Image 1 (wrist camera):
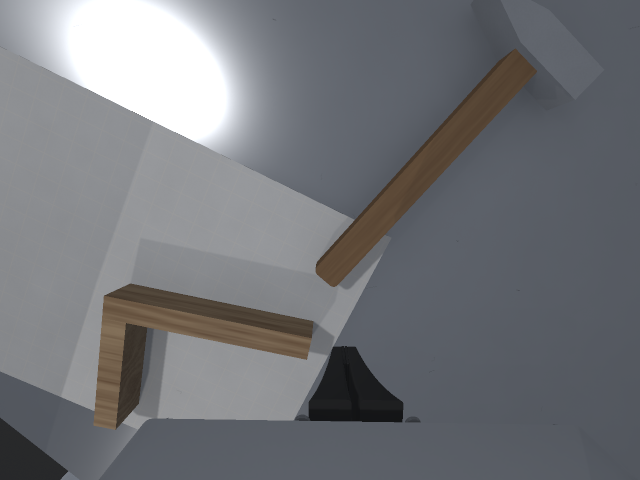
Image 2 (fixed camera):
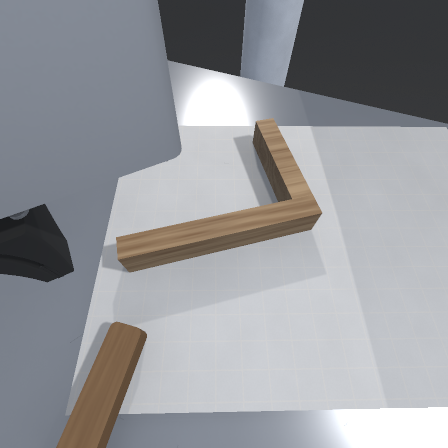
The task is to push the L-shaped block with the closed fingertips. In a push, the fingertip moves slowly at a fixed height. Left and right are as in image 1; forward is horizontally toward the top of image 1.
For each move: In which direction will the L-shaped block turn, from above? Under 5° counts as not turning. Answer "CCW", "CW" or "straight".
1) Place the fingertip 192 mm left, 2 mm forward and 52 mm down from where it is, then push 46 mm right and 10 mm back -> straight
